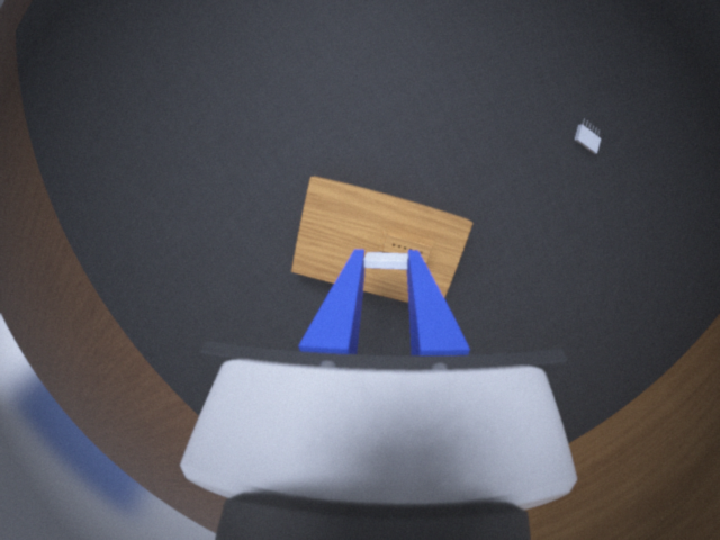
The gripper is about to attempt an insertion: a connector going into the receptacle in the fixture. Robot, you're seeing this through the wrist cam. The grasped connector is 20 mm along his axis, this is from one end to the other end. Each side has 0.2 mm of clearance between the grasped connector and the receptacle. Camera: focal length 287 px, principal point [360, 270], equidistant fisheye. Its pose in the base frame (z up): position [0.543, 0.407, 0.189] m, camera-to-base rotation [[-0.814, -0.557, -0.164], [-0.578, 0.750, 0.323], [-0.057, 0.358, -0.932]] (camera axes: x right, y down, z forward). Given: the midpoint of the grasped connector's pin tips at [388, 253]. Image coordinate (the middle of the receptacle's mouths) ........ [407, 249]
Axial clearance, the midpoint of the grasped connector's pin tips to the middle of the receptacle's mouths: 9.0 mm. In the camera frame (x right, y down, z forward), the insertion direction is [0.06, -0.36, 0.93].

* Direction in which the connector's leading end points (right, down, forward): [0.18, -0.33, 0.93]
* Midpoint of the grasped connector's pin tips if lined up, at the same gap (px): [409, 253]
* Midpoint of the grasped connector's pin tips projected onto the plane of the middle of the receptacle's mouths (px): [388, 248]
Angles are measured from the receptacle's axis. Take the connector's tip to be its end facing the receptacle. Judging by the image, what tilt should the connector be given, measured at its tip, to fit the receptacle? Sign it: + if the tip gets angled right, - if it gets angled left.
-6°
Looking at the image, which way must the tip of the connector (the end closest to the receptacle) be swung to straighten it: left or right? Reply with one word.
left
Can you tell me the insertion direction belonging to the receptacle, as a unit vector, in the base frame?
[0.00, 0.00, -1.00]
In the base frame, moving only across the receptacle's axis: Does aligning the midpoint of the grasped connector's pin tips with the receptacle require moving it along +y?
No
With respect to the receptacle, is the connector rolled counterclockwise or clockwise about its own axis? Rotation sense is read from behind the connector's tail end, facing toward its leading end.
Counterclockwise
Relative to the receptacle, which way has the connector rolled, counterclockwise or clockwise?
Counterclockwise
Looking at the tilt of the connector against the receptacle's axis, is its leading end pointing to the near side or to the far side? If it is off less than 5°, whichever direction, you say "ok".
ok
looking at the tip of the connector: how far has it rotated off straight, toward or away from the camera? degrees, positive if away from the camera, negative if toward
+3°
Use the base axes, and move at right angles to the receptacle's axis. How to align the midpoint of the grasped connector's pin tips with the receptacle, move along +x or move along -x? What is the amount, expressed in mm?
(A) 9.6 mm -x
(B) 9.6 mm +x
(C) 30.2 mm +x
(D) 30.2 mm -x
A
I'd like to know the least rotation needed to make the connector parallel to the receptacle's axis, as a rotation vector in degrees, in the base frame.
[3, -6, 0]
